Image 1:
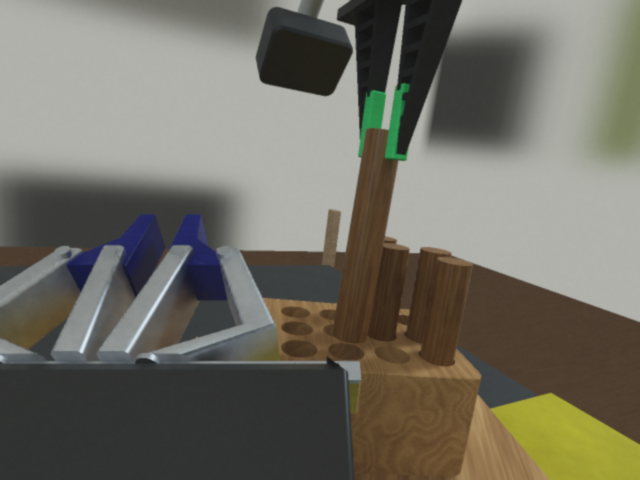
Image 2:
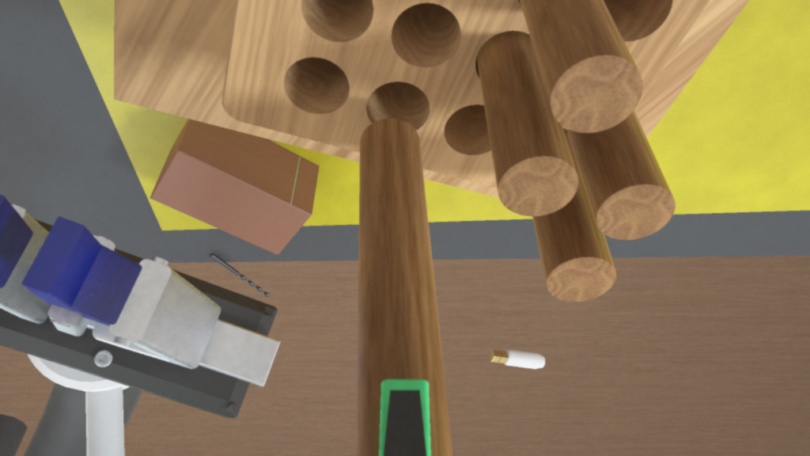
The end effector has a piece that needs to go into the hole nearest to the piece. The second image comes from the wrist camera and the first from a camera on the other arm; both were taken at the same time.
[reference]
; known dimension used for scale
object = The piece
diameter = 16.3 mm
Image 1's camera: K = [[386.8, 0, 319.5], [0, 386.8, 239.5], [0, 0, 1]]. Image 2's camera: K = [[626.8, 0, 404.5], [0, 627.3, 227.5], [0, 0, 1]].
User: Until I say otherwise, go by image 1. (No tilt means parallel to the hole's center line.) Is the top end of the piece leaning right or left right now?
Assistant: Right
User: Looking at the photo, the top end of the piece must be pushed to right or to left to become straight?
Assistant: left
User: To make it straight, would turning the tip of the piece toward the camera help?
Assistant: No
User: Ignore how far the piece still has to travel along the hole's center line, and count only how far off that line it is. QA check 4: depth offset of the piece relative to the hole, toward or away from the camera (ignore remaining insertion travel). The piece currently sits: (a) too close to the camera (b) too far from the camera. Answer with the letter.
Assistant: a
